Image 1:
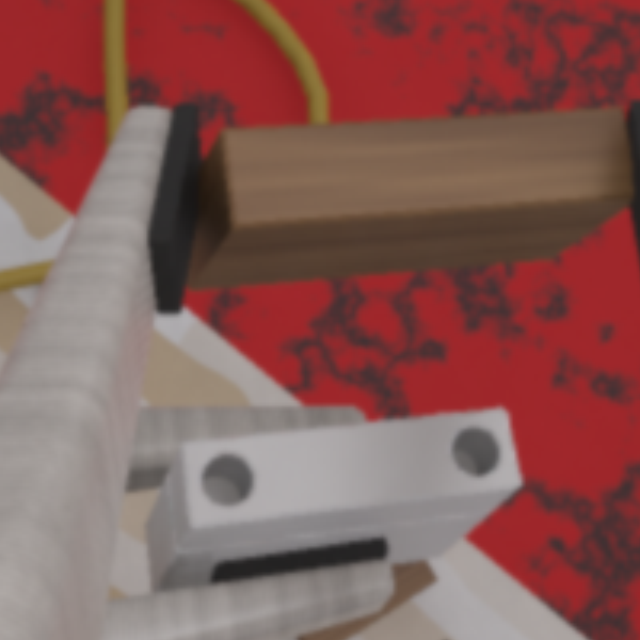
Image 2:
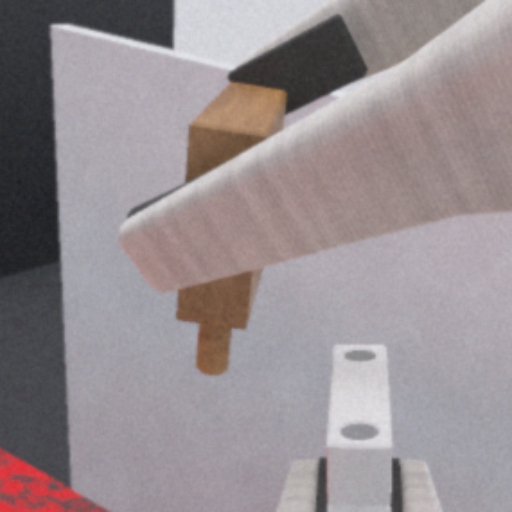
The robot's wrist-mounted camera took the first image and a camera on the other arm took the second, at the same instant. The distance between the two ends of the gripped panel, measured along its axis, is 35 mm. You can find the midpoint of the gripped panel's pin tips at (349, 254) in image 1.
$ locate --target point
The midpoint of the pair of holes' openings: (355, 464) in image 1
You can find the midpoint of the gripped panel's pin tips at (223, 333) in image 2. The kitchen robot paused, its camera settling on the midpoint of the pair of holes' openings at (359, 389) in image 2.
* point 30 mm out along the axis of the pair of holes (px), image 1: (425, 375)
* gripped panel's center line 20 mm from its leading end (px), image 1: (397, 206)
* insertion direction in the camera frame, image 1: [-0.26, 0.50, 0.83]
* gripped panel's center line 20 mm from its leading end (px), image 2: (235, 208)
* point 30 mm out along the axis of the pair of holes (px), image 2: (360, 202)
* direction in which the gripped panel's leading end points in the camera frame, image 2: [-0.14, 0.87, 0.47]
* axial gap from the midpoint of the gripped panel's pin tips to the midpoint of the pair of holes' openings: 9 mm
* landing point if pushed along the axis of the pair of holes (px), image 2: (227, 386)
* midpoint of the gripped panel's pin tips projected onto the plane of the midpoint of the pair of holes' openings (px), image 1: (331, 285)

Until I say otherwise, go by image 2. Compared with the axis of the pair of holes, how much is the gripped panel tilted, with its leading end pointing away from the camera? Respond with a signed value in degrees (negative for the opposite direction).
+0.6

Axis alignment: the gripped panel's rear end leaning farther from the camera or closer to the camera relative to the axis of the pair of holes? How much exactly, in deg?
0.6° closer

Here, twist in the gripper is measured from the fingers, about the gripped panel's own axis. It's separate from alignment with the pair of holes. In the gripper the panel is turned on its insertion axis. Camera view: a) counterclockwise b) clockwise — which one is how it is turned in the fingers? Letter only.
a

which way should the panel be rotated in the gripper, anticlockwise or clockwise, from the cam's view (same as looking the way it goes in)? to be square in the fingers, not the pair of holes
clockwise

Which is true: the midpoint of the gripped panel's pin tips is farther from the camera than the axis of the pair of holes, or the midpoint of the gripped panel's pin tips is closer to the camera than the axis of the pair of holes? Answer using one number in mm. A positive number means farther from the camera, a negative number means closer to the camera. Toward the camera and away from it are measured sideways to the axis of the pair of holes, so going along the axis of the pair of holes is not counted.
+2

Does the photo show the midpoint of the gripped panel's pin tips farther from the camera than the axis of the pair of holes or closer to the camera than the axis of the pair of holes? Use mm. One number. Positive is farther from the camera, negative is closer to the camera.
+2

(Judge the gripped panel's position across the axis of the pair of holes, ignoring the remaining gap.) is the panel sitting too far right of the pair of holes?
no

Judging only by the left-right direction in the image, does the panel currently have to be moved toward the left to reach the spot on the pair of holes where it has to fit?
No

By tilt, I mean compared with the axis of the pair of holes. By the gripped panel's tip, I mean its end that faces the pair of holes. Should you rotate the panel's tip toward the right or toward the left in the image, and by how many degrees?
Toward the right, 8.8°

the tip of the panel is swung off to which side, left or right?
left

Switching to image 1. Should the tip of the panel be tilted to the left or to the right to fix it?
The tip should be tilted to the right.

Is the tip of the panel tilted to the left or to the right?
The tip is tilted to the left.
